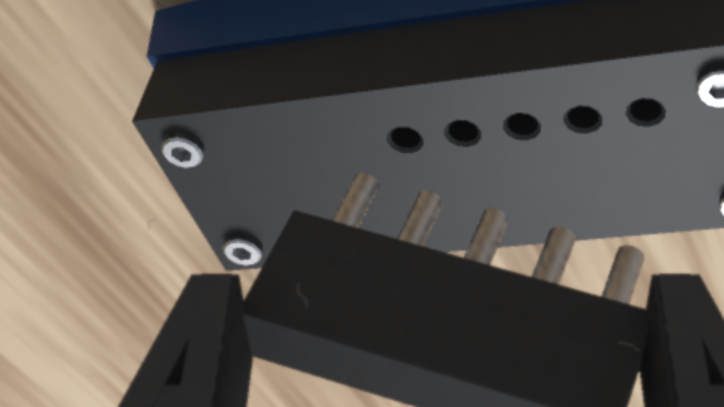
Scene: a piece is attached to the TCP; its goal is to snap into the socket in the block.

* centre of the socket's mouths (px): [521, 126]
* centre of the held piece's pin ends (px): [495, 217]
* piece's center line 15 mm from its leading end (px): [451, 319]
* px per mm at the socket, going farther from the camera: 5.5
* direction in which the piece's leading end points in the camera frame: [0.34, -0.75, 0.57]
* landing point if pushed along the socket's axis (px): [513, 92]
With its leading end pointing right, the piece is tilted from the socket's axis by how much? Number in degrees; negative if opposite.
12
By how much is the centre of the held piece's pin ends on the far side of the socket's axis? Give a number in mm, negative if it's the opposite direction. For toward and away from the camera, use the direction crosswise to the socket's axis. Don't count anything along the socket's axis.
-5.8
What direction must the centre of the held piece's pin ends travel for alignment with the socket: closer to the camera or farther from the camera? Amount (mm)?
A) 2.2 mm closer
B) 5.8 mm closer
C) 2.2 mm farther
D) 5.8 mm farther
D
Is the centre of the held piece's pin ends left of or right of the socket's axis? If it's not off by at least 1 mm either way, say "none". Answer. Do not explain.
left
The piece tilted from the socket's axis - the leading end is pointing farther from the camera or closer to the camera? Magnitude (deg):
4° closer
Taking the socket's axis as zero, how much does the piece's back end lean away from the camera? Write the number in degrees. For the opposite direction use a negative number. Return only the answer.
4
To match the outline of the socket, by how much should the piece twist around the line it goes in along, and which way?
Anticlockwise, 16°.
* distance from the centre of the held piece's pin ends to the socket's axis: 6.0 mm
